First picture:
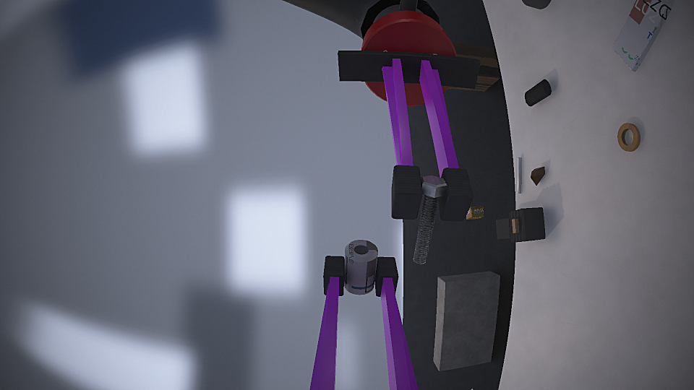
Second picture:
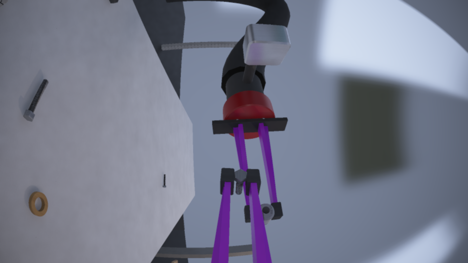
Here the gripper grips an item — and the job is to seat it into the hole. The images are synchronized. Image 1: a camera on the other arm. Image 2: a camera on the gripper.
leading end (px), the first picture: (419, 260)
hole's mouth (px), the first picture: (361, 249)
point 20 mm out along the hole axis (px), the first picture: (363, 215)
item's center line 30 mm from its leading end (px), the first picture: (431, 198)
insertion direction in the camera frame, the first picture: [-0.03, 0.88, 0.48]
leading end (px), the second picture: (238, 191)
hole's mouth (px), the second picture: (266, 210)
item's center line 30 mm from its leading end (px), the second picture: (240, 179)
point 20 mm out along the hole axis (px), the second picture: (269, 203)
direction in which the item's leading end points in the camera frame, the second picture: [-0.02, 0.61, 0.79]
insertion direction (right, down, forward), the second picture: [-0.01, 0.64, 0.77]
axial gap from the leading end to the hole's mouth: 8.5 mm
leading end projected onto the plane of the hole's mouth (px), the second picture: (238, 195)
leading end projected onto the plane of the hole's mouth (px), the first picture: (416, 274)
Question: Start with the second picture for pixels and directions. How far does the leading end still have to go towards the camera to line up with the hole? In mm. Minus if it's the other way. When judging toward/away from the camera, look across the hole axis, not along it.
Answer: 7.5
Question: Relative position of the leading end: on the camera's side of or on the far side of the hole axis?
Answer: far side
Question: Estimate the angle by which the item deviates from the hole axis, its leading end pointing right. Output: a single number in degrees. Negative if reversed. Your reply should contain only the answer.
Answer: -1
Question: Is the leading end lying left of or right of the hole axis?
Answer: left
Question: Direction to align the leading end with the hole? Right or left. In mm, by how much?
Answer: right, 28.9 mm
